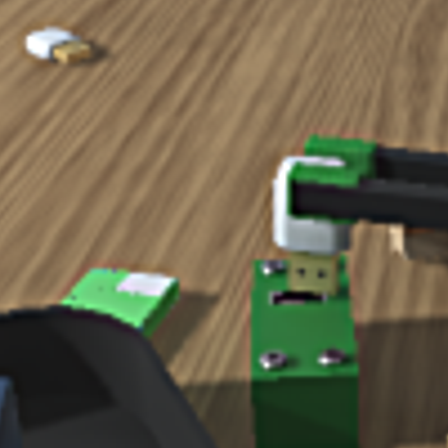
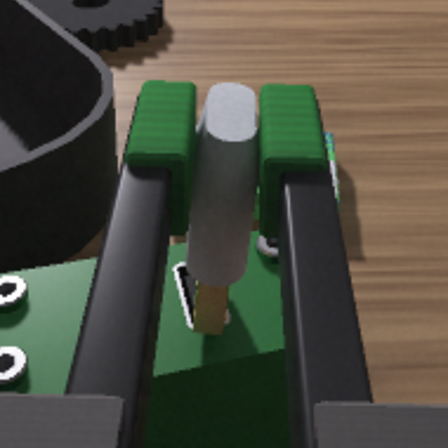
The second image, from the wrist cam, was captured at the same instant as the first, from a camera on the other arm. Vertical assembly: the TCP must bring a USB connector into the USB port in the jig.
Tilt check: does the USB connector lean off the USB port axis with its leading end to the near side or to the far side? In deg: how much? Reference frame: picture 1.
Near side, 4 degrees
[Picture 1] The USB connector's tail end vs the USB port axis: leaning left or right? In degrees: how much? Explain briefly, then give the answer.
Leading end at (313, 289)
30 mm back along its center line: (313, 177)
If it were straight, that would be at (308, 181)
The difference has a component of 5.1 px right
At about 4.2 px/mm, that's 5.1 / 4.2 = 1.2 mm
Its tail end leans asin(1.2 / 30) = 2° that way, so its leading end points left
So: Right, 2 degrees
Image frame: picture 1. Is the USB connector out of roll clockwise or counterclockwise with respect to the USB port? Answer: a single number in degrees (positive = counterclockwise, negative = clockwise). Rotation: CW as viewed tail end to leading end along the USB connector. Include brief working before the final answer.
Across its leading end, its midline runs from (290, 286) to (337, 291)
Matched to the USB port, that would run from (289, 289) to (337, 288)
So it's rolled about 16° clockwise
So: -16
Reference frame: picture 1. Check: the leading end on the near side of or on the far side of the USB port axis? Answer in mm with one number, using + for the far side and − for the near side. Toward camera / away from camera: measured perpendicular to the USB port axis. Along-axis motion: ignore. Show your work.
Picture 1: leading end at (313, 289), USB port at (298, 297)
Picture 2: leading end at (209, 302), USB port at (200, 292)
Let g be the gap along the axis, d the offset away from picture 1's camera, and s the offset to the right in picture 1
s ≈ 4.0 mm
In picture 1 it looks 1.8 mm out along the axis: 0.85 g + 0.52 d = 1.8
In picture 2 it looks 1.3 mm across the axis (right is positive): 0.97 d + 0.22 s = 1.3
Solving: g = 1.9 mm, d = 0.4 mm
So: 0.4
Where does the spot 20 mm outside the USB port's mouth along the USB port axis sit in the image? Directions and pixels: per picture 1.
(294, 226)
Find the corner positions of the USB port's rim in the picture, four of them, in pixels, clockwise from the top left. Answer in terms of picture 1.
(272, 292), (323, 290), (323, 301), (272, 303)
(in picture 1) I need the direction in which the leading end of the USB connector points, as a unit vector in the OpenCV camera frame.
[0.03, 0.86, 0.50]
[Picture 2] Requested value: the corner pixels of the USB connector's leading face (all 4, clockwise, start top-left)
(196, 271), (225, 273), (223, 336), (192, 333)
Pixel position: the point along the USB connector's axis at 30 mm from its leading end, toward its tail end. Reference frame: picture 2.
(228, 134)
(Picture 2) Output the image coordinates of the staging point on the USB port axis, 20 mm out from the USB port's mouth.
(201, 186)
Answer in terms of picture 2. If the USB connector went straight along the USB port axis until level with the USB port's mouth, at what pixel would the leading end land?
(209, 311)
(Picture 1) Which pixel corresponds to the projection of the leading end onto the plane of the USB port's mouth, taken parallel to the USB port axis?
(314, 295)
